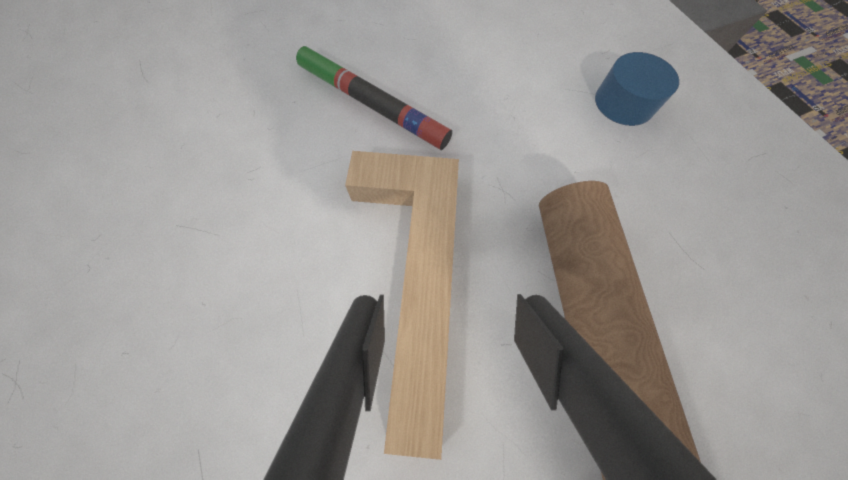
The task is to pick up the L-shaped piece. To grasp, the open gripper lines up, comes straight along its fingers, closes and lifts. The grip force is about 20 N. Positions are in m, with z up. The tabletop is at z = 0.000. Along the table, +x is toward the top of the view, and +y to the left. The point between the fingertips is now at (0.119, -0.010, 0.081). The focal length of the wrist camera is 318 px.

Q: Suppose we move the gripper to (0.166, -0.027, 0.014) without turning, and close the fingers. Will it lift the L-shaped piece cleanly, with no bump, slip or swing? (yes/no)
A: no
